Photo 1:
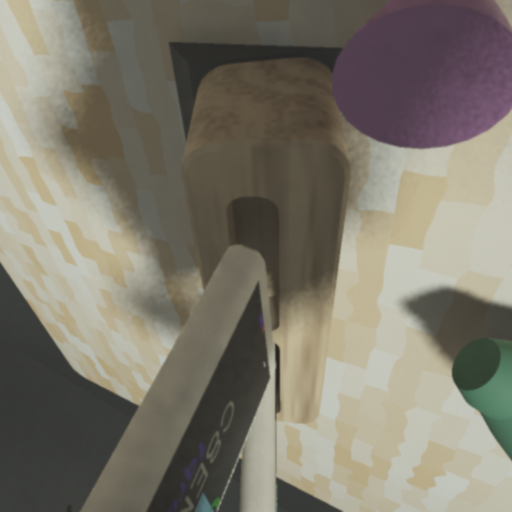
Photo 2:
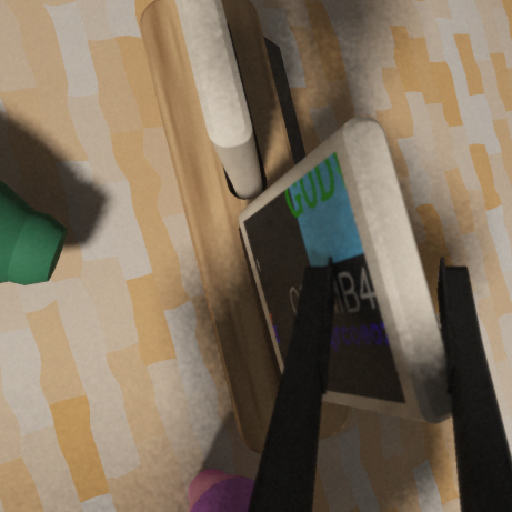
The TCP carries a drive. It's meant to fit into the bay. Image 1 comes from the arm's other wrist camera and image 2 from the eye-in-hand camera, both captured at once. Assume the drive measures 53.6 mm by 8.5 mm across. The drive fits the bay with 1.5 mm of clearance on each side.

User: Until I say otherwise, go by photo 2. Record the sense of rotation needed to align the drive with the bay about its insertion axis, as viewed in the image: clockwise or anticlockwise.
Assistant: clockwise

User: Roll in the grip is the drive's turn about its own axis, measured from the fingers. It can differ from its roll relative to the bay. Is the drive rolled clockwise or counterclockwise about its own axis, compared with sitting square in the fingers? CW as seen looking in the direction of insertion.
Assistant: Counterclockwise

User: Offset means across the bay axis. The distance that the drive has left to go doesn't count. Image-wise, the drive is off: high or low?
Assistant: High

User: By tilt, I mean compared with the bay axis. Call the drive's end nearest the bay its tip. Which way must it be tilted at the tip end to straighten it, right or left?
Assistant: right

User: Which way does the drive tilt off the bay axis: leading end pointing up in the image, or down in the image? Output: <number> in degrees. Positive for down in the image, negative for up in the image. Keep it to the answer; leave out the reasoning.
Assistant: 6

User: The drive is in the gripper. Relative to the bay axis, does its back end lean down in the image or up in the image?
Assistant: Up

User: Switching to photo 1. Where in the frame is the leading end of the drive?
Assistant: (256, 312)

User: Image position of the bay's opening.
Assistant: (255, 274)

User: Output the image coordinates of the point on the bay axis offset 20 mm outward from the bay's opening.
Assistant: (253, 346)

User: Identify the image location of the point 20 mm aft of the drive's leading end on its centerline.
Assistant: (222, 384)

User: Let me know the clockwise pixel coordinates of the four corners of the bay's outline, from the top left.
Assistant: (224, 197), (278, 196), (279, 333), (239, 329)

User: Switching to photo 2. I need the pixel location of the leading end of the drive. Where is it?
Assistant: (274, 300)

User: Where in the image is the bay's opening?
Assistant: (277, 305)

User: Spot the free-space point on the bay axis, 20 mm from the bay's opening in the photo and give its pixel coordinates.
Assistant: (277, 308)

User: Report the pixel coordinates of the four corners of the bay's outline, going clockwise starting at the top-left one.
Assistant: (235, 217), (274, 209), (318, 392), (280, 402)

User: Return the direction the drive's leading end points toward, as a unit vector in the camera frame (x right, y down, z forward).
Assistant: [-0.51, 0.14, 0.85]

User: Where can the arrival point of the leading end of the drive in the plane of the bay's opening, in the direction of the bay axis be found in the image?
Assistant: (275, 299)

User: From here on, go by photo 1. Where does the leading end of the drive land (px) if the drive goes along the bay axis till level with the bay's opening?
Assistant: (257, 279)
